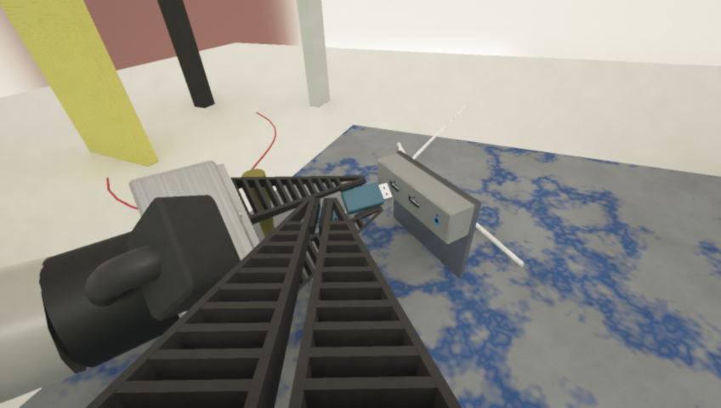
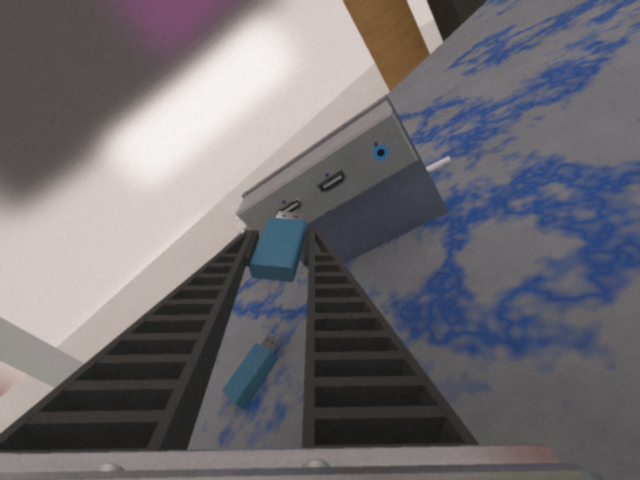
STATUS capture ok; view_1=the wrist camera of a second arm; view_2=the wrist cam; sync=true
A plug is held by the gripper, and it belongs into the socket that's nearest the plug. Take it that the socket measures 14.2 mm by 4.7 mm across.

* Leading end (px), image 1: (389,190)
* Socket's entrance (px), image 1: (394,186)
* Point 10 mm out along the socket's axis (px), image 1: (385,189)
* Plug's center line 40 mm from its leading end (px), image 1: (347,202)
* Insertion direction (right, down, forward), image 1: [0.87, -0.31, 0.38]
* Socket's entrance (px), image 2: (289,208)
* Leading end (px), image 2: (291,214)
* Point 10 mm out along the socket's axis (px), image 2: (287,217)
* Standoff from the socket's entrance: 6.8 mm
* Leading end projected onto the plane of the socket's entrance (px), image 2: (293,208)
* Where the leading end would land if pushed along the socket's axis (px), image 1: (395,188)

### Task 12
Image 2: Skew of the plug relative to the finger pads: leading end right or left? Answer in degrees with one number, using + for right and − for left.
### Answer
9

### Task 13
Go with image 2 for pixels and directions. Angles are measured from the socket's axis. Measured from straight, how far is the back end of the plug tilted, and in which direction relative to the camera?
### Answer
9°, away from the camera

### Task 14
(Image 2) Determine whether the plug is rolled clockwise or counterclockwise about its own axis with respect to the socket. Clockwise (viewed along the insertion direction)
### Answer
Clockwise

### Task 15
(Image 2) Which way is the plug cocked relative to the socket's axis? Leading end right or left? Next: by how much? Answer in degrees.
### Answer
Right, 3 deg

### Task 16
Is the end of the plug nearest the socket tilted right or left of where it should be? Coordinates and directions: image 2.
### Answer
right

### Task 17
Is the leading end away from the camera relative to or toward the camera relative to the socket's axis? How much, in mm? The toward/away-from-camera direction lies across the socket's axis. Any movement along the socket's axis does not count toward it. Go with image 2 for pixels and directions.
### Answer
Toward, 0.6 mm
